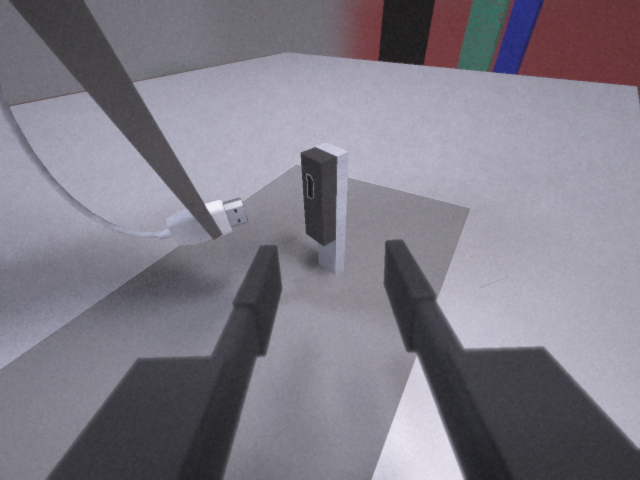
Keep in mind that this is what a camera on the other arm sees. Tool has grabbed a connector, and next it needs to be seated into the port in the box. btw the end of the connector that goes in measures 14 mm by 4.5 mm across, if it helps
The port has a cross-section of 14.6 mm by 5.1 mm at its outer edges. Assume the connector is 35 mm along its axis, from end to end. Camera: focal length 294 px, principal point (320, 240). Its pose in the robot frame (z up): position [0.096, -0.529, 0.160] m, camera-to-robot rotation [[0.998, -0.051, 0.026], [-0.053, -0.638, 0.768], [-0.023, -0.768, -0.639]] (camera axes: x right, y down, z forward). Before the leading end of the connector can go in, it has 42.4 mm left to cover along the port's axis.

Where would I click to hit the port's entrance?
(310, 187)
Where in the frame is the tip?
(245, 210)
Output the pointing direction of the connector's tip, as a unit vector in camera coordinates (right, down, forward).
[0.92, -0.31, 0.24]
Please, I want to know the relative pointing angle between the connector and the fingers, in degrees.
80.3
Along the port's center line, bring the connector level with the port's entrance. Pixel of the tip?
(310, 182)
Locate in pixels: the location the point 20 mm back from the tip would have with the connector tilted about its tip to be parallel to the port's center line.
(207, 227)
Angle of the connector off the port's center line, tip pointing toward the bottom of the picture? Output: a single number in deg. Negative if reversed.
7.6
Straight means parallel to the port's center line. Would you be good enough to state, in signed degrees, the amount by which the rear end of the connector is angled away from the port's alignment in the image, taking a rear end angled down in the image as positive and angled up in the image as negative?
-7.6°
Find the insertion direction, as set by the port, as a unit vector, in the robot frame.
[0.78, 0.62, 0.00]
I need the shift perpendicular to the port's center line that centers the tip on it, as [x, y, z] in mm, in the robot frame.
[0.0, -0.1, -3.3]
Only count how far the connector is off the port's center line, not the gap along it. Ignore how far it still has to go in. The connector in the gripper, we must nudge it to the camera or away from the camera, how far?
Away from the camera, 1.8 mm.
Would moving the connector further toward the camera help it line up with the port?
No
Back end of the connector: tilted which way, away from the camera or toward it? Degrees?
Away from the camera, 17.6°
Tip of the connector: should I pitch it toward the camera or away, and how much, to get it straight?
Away, 17.6°
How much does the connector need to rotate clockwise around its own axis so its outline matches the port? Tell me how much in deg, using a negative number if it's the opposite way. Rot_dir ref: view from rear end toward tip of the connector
0.0
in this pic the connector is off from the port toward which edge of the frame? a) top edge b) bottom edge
a
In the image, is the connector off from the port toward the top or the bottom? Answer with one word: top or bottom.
top
